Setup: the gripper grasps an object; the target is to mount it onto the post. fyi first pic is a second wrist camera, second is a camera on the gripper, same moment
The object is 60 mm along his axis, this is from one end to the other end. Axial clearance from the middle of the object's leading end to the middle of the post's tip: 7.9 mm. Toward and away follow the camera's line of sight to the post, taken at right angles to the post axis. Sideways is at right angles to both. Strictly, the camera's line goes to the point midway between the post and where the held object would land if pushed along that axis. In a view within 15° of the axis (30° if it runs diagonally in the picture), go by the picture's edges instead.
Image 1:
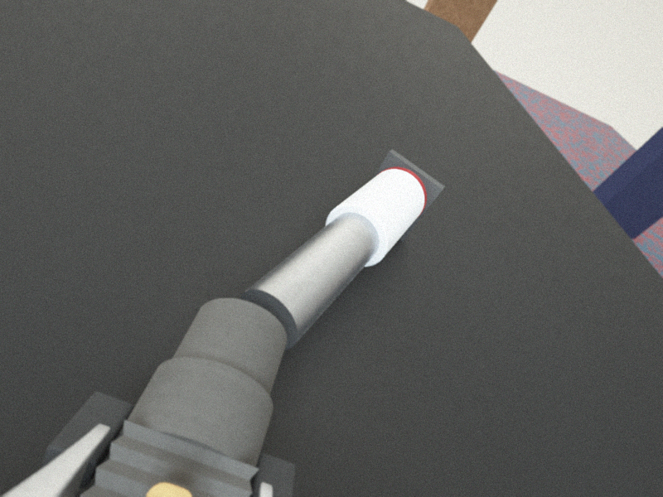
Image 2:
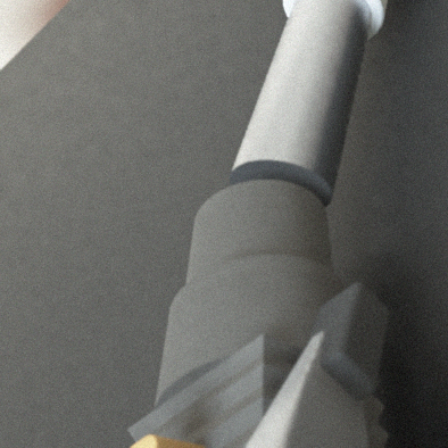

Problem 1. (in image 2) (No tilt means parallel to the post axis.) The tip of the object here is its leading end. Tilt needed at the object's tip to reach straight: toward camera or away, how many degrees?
Toward, 17.3°

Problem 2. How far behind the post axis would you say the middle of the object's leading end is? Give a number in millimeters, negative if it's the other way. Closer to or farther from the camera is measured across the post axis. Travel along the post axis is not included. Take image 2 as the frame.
+2.8

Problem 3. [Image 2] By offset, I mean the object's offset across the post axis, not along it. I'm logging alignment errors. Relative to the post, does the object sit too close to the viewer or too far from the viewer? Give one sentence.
It sits too far from the viewer.

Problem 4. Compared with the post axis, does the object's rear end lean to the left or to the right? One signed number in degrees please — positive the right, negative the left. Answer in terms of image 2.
+11.8

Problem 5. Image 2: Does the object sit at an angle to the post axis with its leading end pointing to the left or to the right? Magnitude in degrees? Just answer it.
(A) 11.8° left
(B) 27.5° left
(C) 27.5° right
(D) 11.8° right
A
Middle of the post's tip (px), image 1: (267, 320)
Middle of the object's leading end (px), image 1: (242, 329)
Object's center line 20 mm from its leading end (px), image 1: (216, 389)
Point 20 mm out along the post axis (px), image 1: (223, 362)
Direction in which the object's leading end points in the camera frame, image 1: [0.18, -0.64, 0.75]
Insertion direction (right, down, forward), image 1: [0.48, -0.44, 0.75]
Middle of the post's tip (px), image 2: (281, 189)
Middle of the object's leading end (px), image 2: (262, 224)
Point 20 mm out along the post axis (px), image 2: (257, 274)
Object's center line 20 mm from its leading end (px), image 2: (262, 303)
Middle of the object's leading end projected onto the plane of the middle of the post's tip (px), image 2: (272, 193)
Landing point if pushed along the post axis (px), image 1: (259, 314)
